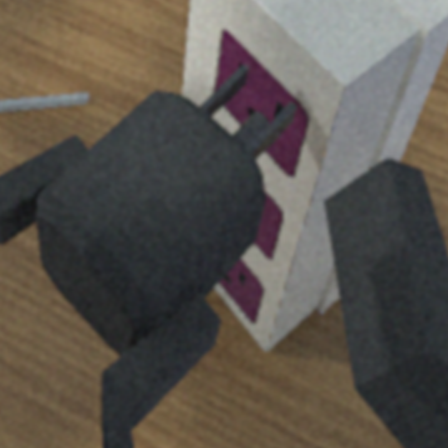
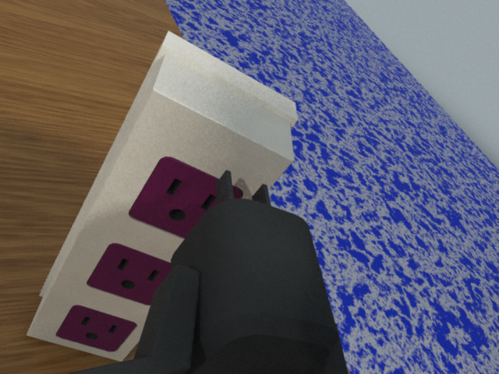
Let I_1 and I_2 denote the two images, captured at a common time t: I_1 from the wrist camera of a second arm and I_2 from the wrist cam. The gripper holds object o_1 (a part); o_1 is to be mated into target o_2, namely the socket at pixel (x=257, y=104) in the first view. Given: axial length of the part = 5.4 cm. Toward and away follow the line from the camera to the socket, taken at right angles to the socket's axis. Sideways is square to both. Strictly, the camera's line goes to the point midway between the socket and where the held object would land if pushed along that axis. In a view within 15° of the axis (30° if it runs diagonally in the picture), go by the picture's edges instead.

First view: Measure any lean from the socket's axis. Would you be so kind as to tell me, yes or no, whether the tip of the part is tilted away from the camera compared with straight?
Yes
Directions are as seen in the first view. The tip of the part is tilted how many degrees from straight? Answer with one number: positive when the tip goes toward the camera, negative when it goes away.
-3°
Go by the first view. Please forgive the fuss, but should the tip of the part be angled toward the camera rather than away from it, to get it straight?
Yes
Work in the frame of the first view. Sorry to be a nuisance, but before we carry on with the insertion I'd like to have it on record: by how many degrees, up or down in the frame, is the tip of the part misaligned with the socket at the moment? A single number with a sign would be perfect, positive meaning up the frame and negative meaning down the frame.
+7°
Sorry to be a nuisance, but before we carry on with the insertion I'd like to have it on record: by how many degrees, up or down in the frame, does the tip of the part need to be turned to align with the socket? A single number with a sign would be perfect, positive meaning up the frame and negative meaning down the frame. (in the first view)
-7°
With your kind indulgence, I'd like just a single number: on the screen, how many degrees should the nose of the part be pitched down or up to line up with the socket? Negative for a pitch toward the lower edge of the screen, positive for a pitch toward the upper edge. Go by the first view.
-7°
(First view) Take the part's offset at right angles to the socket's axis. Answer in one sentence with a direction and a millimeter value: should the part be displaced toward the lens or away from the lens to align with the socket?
It should be displaced 20.4 mm away from the lens.
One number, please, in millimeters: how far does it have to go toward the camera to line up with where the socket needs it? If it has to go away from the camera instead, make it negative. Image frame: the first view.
-20.4 mm
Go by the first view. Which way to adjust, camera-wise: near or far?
Far.
